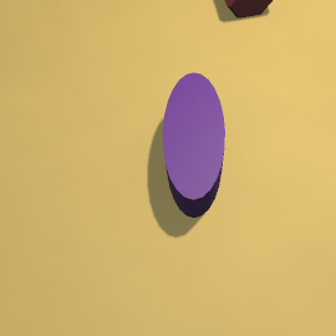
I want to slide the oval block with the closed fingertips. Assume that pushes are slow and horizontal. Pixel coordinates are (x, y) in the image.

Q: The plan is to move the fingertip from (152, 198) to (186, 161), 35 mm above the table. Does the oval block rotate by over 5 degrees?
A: Yes
